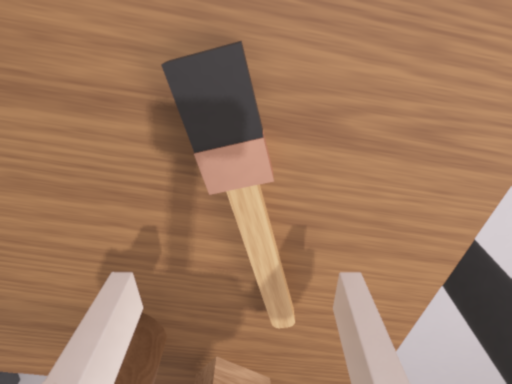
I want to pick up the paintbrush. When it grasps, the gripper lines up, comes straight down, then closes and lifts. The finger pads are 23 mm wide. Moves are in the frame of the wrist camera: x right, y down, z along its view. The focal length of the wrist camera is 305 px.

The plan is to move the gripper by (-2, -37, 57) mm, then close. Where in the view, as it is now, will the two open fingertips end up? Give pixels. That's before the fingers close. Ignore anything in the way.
(170, 201) and (308, 201)

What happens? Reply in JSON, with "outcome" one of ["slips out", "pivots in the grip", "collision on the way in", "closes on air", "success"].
{"outcome": "success"}

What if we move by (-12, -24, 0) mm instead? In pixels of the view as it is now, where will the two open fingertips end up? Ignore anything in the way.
(110, 235) and (307, 235)

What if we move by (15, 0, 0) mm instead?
(172, 291) and (370, 291)

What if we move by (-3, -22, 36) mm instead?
(157, 229) and (312, 229)

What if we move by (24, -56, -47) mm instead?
(158, 143) and (465, 142)
